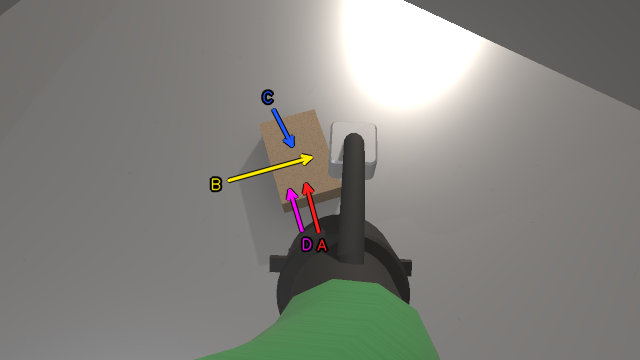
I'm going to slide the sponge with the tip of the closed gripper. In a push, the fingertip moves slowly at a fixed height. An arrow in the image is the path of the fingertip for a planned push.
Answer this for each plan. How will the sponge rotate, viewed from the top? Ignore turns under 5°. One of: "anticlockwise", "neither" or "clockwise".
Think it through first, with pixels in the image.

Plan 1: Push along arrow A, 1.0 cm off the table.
Center of mass: (299, 159)
Path: (318, 231) to (306, 184)
The line of the push goes through the center of mass.
That leaves almost no lever to turn it.
Answer: neither
